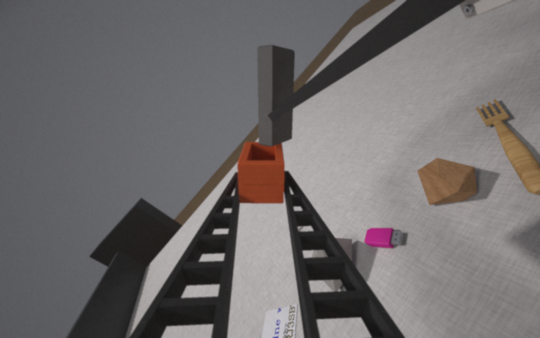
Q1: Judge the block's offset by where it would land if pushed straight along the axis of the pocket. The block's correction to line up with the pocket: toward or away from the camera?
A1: Toward
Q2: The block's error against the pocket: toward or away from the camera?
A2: Away
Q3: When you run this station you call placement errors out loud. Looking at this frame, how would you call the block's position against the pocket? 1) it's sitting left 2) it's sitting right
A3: 2
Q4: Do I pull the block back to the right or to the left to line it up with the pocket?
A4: left
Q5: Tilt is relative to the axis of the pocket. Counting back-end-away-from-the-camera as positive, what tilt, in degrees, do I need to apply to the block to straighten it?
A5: -3 degrees
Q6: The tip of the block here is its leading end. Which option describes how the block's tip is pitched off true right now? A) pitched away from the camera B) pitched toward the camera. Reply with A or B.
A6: B
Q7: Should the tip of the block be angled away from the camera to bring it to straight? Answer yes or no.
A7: yes
